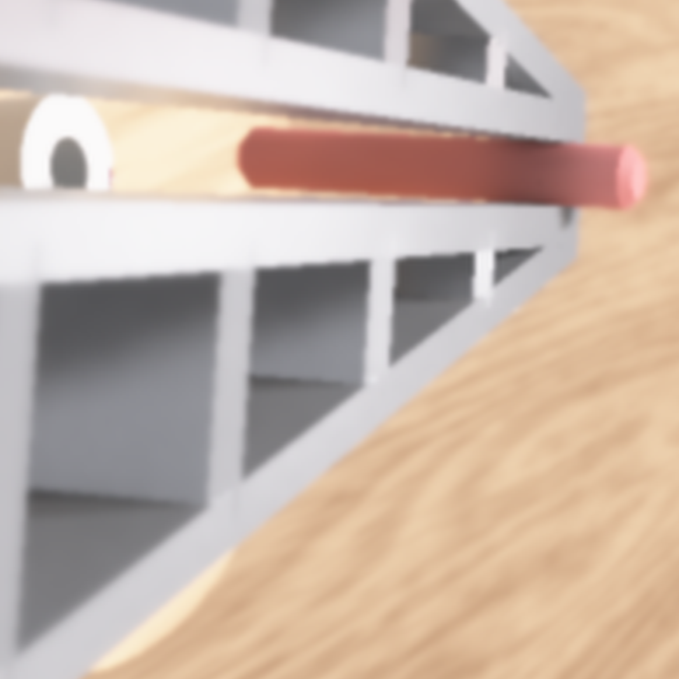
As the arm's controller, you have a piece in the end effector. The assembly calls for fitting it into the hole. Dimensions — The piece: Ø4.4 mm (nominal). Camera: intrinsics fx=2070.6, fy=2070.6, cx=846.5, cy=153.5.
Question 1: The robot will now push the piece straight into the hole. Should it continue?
Not yet. Tilt the piece's back end 6° up in the image, pivoting on its tip. Then slide it straight in.
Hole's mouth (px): (69, 169)
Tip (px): (246, 156)
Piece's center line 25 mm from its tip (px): (579, 175)
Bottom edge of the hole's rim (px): (71, 203)
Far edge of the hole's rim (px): (88, 168)
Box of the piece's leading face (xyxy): [235, 136, 256, 176]
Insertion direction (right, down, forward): [-0.97, 0.06, 0.22]
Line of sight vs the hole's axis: 57°
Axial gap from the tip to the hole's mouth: 0.014 m
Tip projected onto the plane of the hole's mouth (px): (69, 168)
